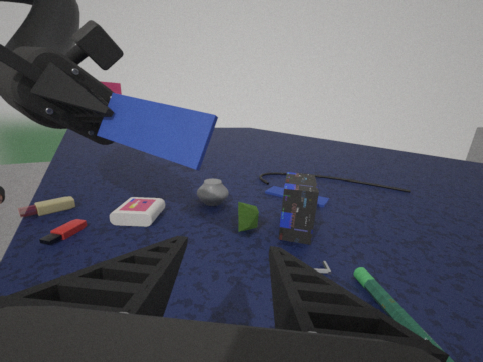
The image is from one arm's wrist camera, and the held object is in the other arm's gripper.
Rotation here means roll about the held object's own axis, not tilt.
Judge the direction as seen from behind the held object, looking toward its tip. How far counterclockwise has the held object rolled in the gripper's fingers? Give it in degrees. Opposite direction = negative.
-9
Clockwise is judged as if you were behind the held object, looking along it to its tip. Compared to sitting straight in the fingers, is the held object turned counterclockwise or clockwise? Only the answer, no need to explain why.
Clockwise
